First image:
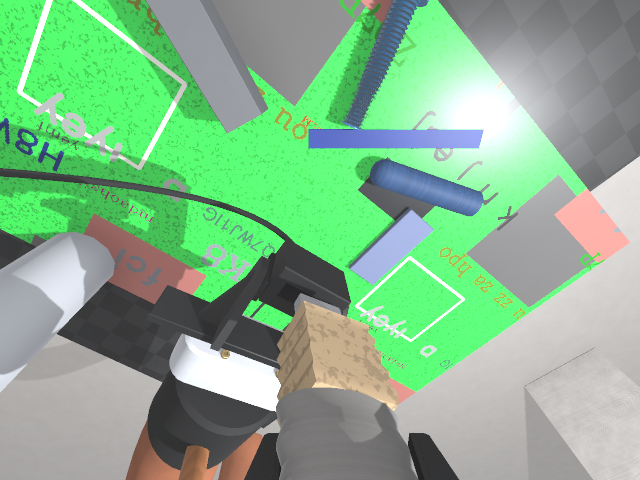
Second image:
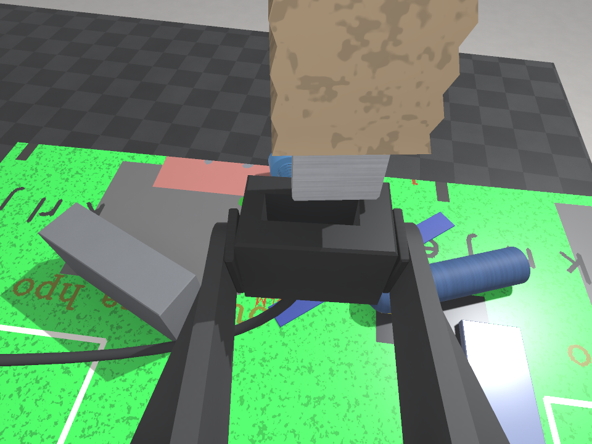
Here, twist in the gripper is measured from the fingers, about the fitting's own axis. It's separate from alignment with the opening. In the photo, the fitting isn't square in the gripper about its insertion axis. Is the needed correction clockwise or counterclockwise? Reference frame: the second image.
Counterclockwise
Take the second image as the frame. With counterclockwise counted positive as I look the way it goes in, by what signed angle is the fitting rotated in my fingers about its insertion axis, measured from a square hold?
-29°
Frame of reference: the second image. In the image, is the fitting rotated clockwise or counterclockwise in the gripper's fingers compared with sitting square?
clockwise
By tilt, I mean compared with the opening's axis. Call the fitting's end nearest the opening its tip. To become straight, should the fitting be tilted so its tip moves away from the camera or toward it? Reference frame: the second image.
It should be tilted so its tip moves away from the camera.
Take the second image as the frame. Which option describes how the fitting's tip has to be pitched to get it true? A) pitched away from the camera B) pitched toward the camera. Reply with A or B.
A
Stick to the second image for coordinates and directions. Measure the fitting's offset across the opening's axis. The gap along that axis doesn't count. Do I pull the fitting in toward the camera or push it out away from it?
Pull it in toward the camera, 4 mm.
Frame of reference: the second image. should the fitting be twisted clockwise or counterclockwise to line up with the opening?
clockwise
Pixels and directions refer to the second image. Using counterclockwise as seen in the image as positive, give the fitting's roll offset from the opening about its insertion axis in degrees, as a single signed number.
7
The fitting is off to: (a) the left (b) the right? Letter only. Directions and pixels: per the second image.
b
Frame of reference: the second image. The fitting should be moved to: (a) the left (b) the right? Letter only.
a
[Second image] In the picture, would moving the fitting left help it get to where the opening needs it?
Yes
